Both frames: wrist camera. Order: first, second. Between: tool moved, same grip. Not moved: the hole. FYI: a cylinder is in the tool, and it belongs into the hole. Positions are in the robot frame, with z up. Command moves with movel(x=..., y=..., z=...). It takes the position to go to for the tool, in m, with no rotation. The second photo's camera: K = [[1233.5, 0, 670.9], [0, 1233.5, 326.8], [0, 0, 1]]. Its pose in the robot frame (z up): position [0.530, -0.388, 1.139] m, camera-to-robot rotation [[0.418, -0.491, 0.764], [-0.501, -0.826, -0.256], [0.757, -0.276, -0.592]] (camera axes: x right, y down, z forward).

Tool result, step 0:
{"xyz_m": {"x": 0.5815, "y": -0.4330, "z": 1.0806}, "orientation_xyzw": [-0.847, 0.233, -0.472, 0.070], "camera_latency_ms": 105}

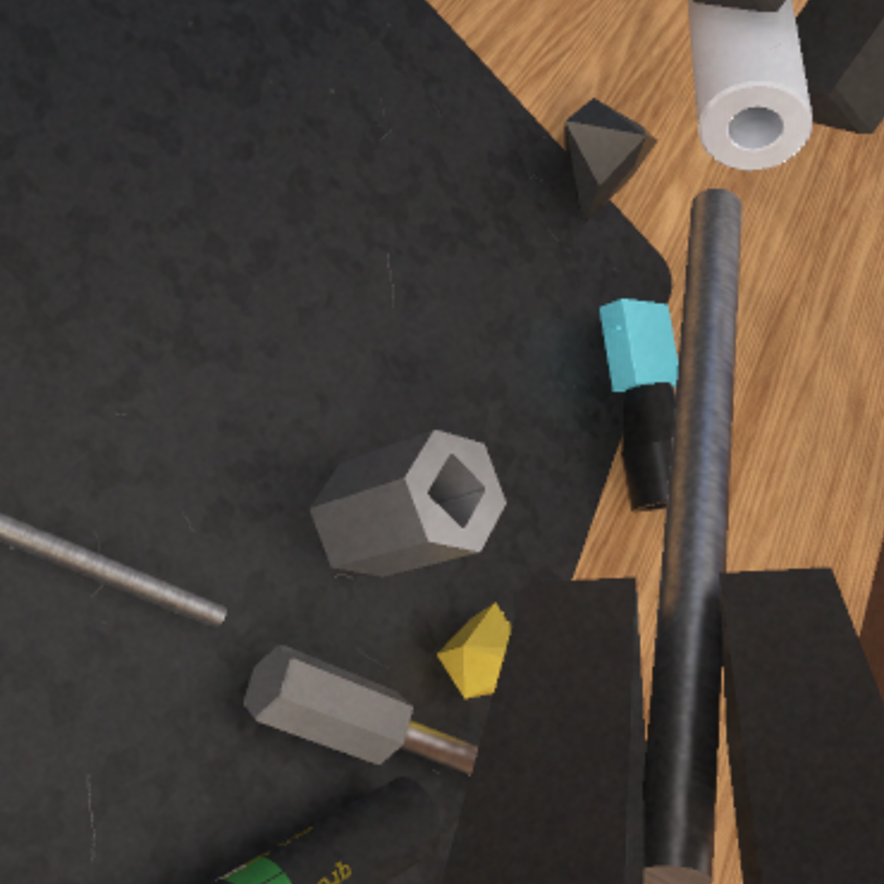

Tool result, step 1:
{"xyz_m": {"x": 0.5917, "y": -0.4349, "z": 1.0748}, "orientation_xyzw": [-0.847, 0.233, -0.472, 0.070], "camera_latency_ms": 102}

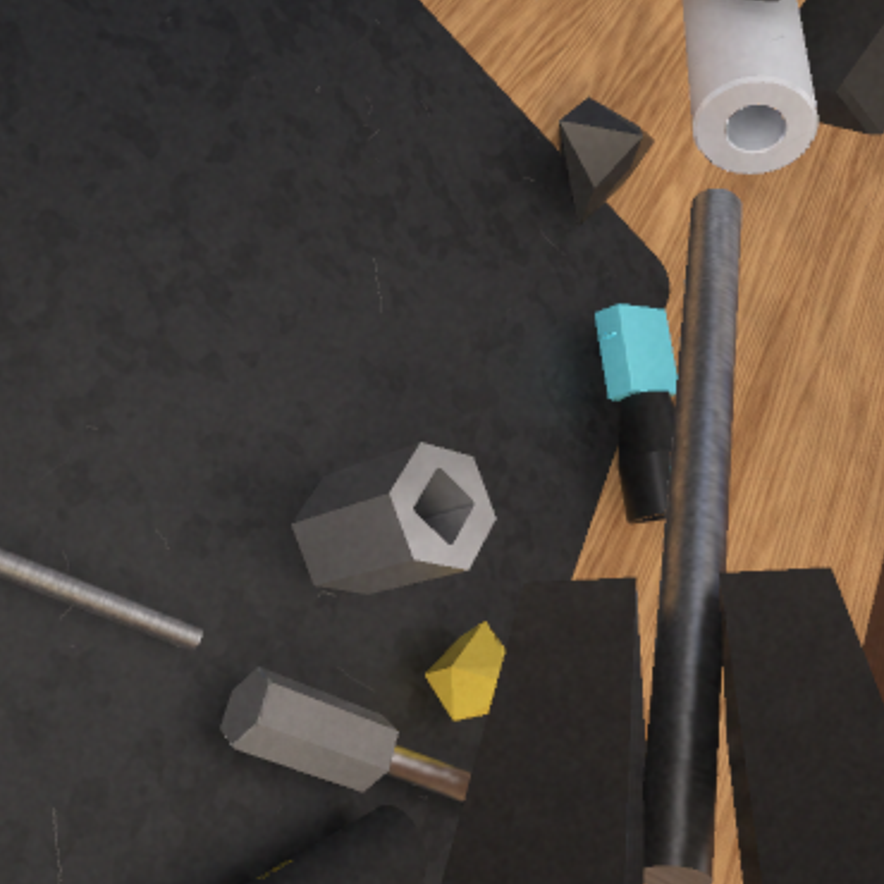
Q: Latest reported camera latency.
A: 102 ms
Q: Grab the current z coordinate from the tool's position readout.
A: 1.0748 m
